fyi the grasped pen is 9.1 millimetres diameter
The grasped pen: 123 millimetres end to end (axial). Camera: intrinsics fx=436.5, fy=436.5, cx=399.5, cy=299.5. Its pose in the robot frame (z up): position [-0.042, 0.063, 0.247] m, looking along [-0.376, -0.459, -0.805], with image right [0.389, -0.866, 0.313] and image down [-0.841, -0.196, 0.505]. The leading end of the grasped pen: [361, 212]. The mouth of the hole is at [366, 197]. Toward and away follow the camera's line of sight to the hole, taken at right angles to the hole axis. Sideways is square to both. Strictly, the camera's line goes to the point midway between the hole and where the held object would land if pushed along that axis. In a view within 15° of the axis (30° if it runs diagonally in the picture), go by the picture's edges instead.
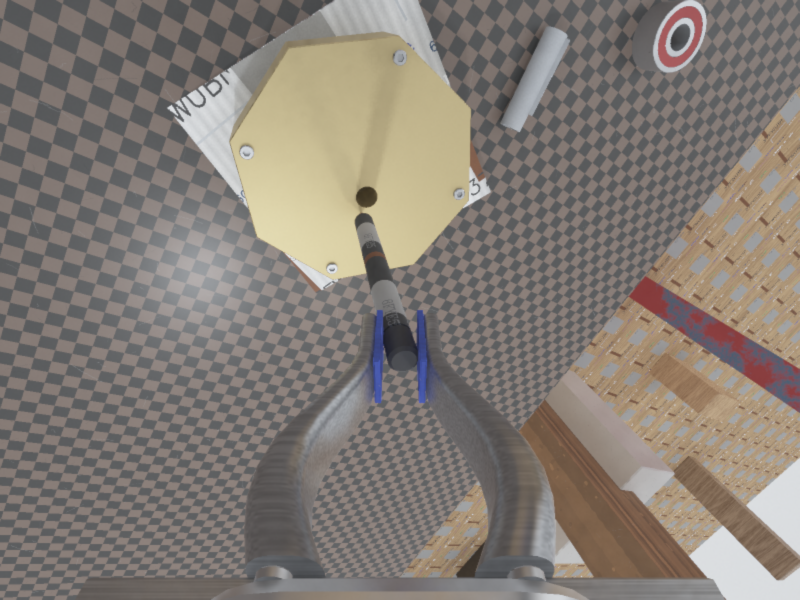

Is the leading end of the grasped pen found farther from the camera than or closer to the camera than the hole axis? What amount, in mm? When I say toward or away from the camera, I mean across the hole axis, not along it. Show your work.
Leading end at [361, 212], hole at [366, 197]
Gap along the axis ≈ 0.2 mm
Pushed straight in, it lands at [360, 212]
Its miss has a component of 11.0 px farther from the camera
Scale that way ≈ 1.84 px/mm
Offset = 11.0 / 1.84 = 6.0 mm
Answer: Farther, 6.0 mm
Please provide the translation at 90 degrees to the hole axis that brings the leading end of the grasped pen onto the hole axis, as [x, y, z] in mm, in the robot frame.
[8.5, 0.2, 0.5]
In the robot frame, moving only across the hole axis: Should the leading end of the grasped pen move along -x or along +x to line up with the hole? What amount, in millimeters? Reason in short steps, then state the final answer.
Move right ≈ 6.0 mm, along [0.72, -0.69, 0.08]
Move farther from the camera ≈ -6.0 mm, along [-0.69, -0.72, -0.01]
x: 6.0 × 0.72 + -6.0 × -0.69 = 8.5 mm
Answer: +x, 8.5 mm
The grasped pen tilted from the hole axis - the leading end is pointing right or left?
Right
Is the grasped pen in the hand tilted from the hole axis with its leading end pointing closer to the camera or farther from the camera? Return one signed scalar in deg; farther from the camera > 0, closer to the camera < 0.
5
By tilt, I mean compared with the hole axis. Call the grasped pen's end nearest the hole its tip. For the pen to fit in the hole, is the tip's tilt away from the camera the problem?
Yes
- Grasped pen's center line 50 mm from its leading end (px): [372, 252]
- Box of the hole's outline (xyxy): [355, 186, 377, 207]
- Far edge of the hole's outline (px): [371, 206]
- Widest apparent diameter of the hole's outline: 22 px
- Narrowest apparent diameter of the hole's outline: 21 px
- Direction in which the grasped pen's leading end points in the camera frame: [-0.17, -0.50, 0.85]
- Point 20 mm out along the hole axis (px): [374, 212]
